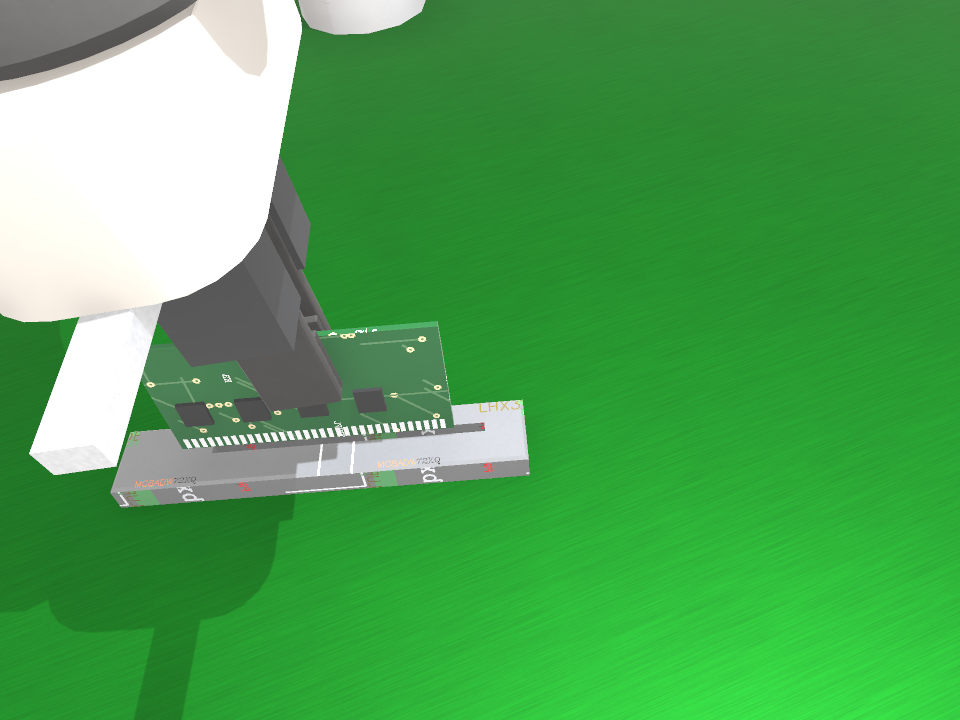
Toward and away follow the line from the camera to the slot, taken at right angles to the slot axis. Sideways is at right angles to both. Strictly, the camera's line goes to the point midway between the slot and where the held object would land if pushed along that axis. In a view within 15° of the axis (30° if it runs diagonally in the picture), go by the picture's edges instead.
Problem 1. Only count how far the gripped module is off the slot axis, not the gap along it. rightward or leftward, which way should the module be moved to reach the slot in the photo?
rightward
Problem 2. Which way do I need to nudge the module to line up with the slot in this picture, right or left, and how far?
Right, 7 mm
